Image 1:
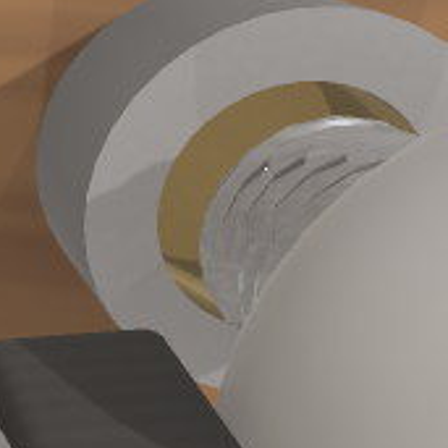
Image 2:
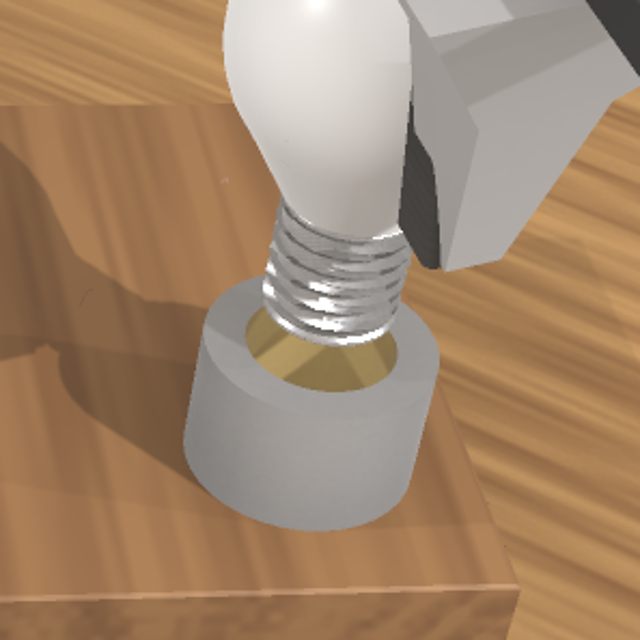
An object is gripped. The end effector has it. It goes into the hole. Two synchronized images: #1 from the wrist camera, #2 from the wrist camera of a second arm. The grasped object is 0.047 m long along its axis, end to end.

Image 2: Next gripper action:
It's lined up and straight, so guide it straight in.
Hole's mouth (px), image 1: (293, 210)
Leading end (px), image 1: (322, 233)
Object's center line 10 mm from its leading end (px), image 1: (404, 292)
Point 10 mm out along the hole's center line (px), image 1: (366, 262)
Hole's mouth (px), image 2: (321, 343)
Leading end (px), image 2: (328, 307)
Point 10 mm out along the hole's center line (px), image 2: (338, 264)
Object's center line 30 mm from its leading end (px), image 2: (383, 55)
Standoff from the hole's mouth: 4.6 mm
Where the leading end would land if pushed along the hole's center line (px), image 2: (320, 342)
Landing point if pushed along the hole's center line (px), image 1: (291, 211)
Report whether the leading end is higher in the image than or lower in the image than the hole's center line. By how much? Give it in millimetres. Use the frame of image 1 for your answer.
Lower, 0.1 mm
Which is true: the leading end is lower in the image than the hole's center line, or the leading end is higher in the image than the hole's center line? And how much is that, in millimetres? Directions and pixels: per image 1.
Lower, 0.1 mm
